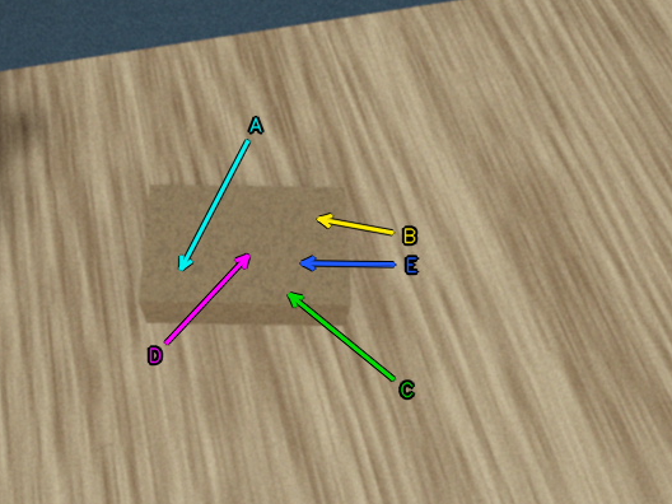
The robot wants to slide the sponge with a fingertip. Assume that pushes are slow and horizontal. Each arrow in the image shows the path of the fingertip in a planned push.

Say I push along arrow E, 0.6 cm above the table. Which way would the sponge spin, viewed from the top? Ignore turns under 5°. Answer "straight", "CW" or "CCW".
straight
